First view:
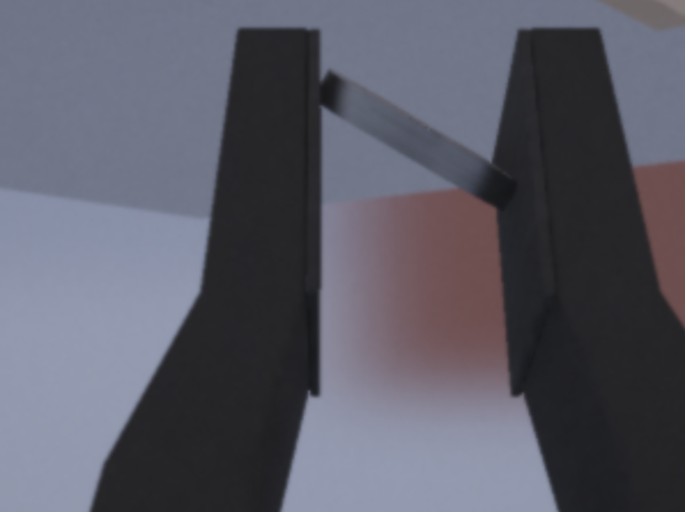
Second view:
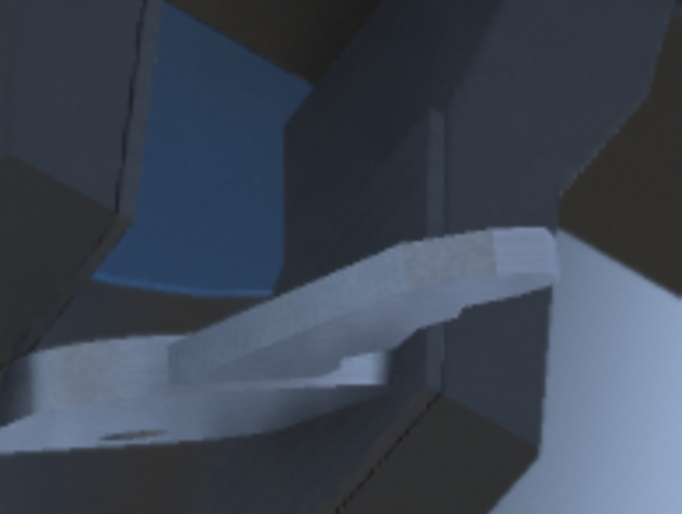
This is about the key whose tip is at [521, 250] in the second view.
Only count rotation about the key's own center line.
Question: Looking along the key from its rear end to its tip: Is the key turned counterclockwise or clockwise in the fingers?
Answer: clockwise

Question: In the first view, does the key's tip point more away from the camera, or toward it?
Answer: away

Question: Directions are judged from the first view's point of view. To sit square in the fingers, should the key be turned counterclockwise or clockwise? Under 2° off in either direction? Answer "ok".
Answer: counterclockwise

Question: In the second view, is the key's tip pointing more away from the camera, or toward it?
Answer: toward

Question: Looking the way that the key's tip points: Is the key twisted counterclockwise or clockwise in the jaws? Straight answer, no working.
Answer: clockwise

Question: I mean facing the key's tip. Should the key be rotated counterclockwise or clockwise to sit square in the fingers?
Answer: clockwise
